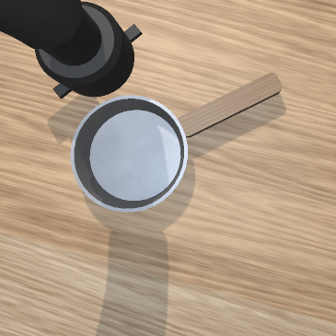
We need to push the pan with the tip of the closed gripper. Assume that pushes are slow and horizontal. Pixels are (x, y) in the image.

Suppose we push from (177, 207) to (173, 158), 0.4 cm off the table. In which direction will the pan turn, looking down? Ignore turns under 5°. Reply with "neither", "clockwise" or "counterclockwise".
counterclockwise
